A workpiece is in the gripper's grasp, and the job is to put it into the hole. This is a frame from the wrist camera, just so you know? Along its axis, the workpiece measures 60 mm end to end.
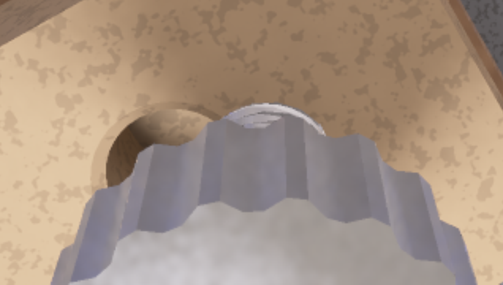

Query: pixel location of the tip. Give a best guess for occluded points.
(266, 163)
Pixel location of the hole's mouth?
(173, 178)
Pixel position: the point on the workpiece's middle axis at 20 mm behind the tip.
(265, 230)
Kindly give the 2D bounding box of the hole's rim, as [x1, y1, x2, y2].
[104, 114, 241, 240]
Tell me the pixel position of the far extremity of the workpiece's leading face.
(260, 221)
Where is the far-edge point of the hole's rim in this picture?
(168, 240)
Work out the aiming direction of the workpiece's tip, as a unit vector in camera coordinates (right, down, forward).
[-0.06, -0.24, 0.97]
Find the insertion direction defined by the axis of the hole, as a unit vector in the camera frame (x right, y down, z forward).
[-0.06, -0.24, 0.97]
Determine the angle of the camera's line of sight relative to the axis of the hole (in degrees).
26
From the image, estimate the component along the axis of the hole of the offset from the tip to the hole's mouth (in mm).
9
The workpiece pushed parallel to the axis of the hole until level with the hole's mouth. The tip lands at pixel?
(266, 138)
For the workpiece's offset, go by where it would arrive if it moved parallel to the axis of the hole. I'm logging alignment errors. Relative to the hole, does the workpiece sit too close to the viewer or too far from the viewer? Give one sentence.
It sits too close to the viewer.
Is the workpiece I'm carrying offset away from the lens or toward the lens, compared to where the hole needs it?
It's offset toward the lens.
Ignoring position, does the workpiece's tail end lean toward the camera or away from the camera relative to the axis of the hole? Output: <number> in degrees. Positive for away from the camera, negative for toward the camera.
0
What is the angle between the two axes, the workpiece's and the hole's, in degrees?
0
